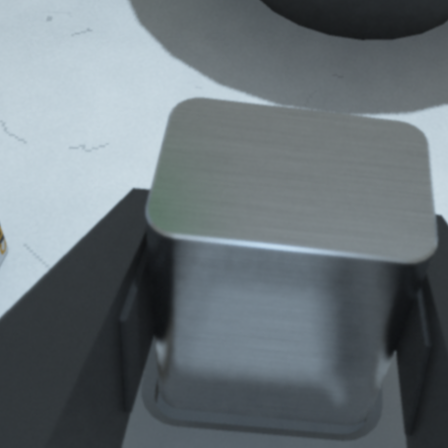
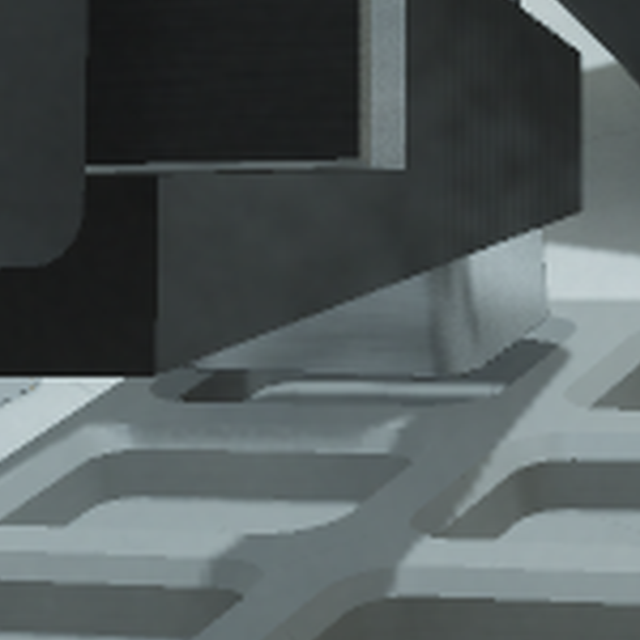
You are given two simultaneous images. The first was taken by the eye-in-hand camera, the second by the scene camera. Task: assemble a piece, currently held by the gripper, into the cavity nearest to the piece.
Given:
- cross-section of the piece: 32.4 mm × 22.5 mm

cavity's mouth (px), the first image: (267, 351)
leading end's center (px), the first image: (270, 351)
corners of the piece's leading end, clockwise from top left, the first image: (178, 281), (371, 301), (372, 428), (154, 407)
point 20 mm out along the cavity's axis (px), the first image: (274, 281)
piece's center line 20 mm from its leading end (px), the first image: (281, 277)
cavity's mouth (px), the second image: (364, 357)
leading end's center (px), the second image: (361, 339)
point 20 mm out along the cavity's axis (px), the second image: (339, 156)
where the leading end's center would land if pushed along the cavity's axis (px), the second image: (364, 361)
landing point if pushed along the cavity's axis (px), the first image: (269, 358)

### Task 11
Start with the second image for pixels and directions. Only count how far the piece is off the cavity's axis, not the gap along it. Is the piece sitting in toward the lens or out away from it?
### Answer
in

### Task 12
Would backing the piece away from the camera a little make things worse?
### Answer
No

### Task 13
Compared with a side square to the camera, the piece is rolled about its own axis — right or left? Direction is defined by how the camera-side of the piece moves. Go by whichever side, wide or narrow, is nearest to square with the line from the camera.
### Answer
left

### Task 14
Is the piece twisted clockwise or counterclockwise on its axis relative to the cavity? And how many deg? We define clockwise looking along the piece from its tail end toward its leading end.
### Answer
0°
